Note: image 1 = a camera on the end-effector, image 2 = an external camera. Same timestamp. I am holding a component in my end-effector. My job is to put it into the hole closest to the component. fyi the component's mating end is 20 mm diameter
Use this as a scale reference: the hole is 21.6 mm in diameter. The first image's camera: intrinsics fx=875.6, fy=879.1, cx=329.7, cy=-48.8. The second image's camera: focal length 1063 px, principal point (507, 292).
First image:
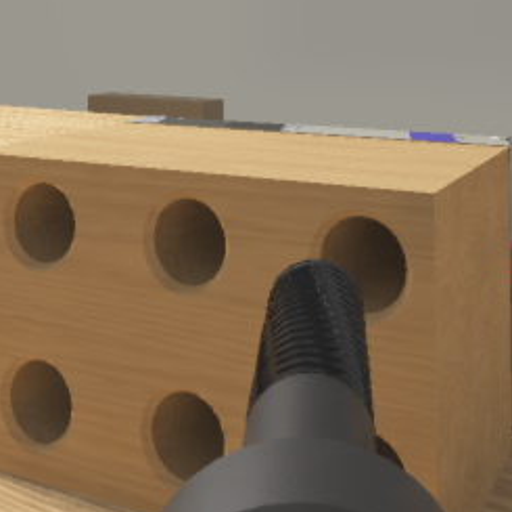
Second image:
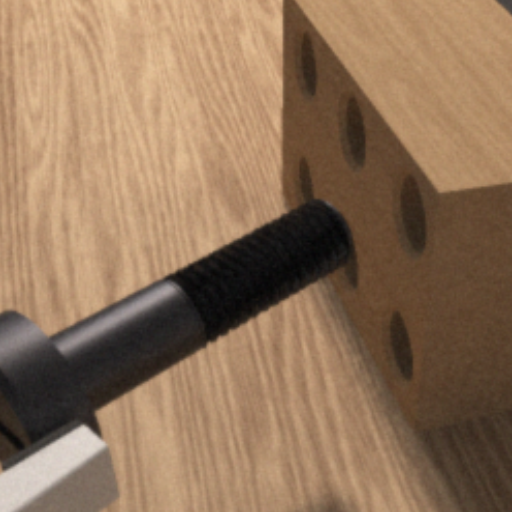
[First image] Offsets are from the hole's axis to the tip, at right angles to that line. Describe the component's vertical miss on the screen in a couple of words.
Too far down
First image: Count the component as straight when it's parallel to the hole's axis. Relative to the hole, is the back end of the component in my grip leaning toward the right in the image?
Yes
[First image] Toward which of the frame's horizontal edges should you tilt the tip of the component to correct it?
Toward the bottom edge
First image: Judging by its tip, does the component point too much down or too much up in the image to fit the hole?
up
